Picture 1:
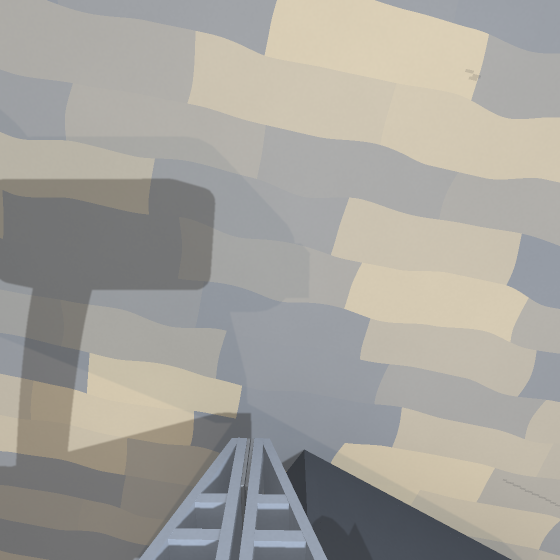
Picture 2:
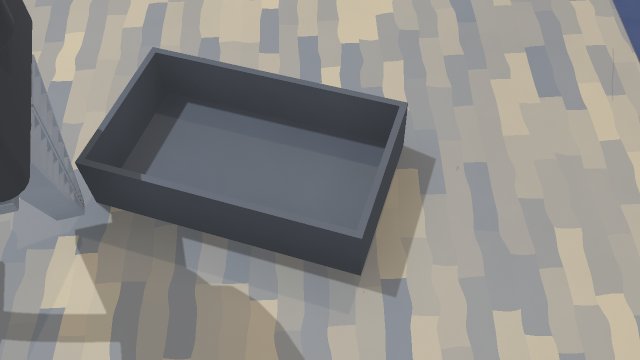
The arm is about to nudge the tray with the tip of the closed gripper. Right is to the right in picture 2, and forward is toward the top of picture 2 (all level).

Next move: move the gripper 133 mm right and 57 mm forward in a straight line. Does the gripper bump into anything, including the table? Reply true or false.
true
